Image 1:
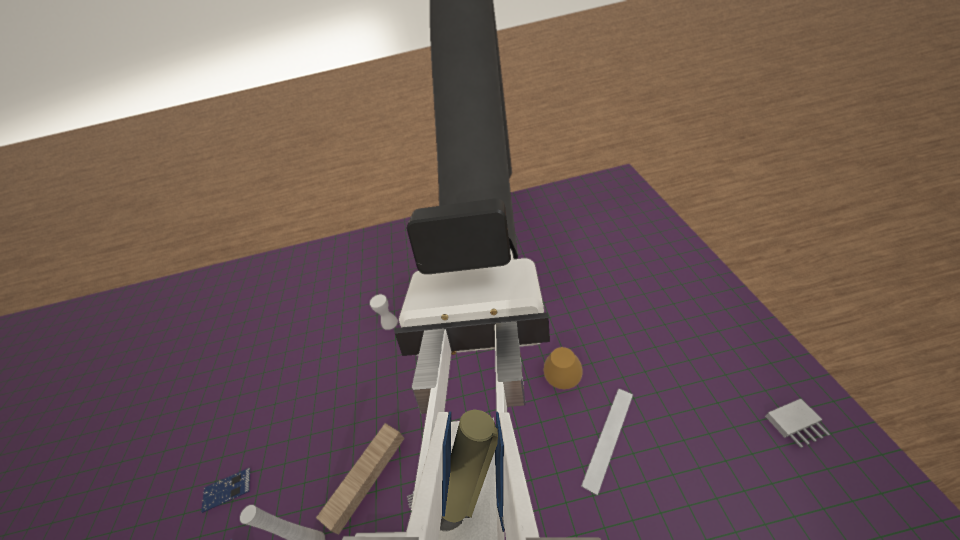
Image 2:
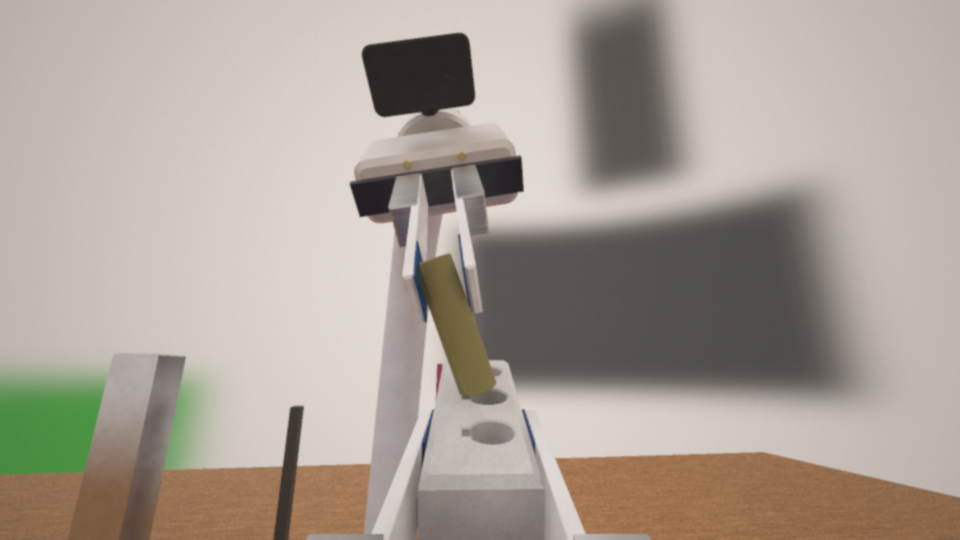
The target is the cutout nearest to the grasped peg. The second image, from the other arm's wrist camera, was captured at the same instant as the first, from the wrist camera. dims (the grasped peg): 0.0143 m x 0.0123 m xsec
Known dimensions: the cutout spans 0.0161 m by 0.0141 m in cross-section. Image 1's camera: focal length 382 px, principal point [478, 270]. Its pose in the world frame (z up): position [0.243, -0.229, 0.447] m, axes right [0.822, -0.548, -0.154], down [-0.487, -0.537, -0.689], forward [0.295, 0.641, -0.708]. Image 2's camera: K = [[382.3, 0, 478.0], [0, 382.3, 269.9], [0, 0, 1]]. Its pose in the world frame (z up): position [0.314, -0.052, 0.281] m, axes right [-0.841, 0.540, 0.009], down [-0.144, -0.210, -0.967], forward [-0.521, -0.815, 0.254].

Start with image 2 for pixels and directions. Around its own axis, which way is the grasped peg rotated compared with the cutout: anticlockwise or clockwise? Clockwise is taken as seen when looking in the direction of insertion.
Clockwise
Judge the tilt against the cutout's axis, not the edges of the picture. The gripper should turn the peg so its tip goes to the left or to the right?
So the tip goes to the left.
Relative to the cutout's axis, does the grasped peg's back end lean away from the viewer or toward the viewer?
Away
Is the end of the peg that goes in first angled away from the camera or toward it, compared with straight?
toward
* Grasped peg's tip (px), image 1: [453, 506]
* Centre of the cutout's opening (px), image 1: [448, 511]
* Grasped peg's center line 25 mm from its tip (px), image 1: [464, 469]
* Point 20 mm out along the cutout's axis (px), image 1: [439, 478]
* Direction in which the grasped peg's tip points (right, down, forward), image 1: [-0.19, 0.85, 0.50]
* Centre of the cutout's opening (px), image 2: [487, 395]
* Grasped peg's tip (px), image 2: [481, 388]
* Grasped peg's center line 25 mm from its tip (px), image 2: [458, 325]
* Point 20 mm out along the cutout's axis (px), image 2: [488, 343]
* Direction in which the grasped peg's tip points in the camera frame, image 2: [0.33, 0.94, 0.01]
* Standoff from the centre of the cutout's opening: 0.0028 m
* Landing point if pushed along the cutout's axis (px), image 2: [481, 396]
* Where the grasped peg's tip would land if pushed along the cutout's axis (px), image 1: [454, 510]
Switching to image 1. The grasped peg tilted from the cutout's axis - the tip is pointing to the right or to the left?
Left
